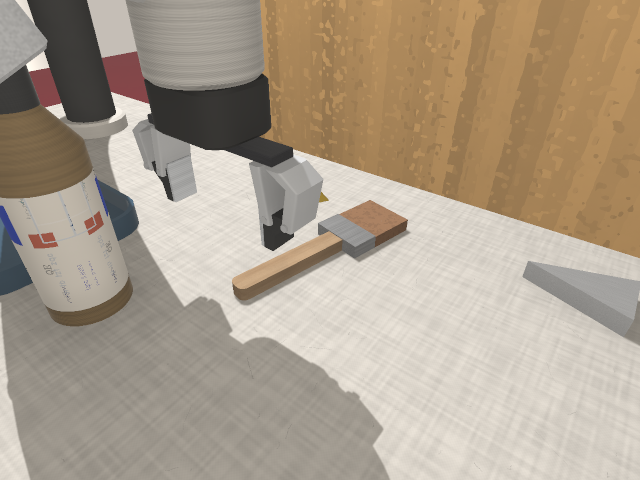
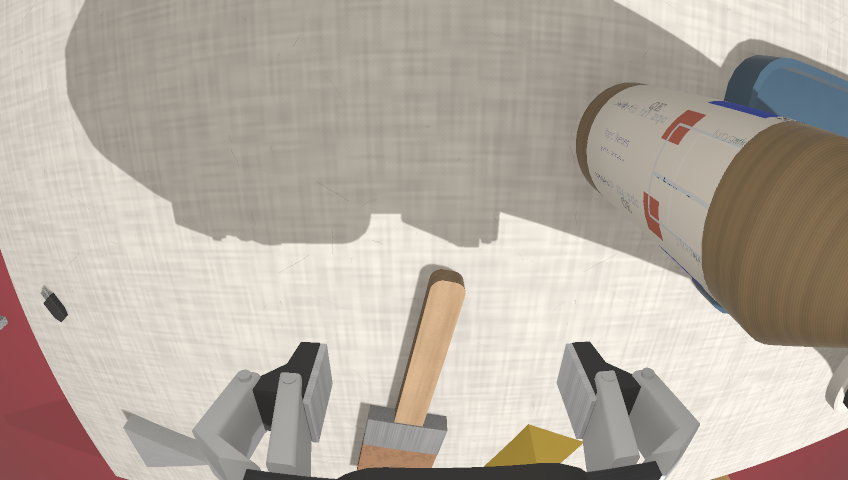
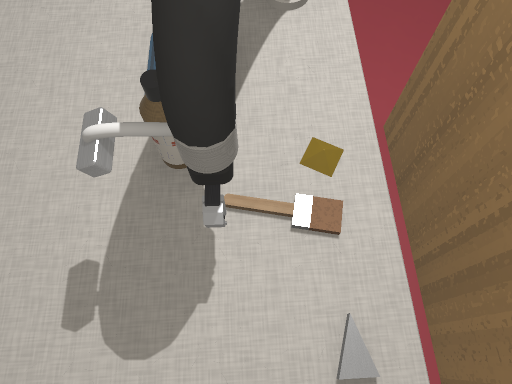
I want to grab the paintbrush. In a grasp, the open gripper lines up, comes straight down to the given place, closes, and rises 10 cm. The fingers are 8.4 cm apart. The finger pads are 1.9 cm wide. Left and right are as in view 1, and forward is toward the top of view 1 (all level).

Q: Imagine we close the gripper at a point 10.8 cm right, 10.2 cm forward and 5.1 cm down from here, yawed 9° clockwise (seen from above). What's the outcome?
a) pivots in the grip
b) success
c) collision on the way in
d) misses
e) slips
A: d
